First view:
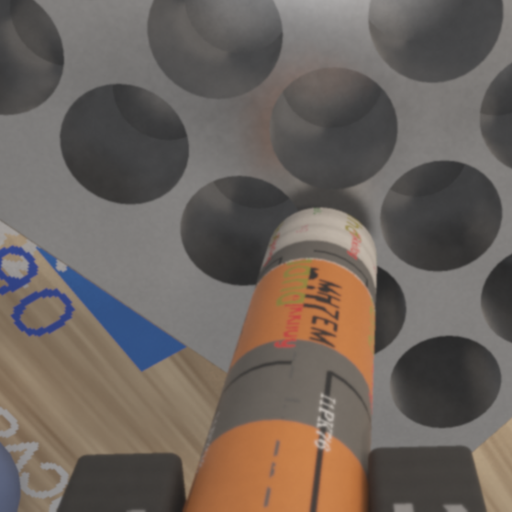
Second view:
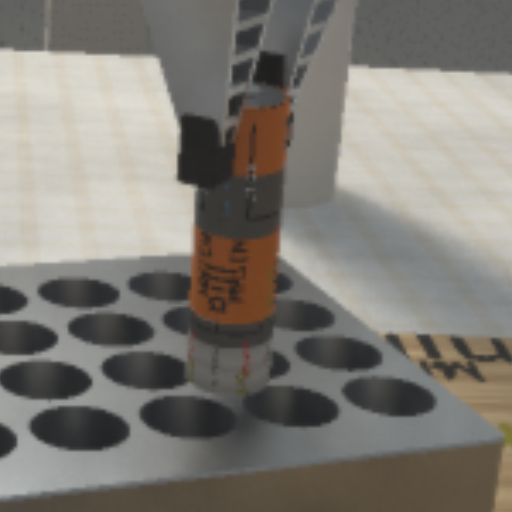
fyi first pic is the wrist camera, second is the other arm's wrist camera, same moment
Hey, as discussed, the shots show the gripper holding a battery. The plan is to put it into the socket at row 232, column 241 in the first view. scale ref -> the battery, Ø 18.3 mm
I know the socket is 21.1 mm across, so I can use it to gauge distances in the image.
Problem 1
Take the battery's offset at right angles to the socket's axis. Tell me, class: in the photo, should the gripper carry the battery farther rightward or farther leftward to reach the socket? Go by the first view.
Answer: It should carry it farther leftward.
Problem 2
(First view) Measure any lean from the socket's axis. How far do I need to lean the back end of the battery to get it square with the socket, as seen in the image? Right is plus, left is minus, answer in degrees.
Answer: 5°
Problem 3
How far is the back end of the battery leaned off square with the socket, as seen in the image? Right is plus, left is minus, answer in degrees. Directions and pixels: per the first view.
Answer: -5°
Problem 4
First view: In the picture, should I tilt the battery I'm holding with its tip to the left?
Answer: Yes
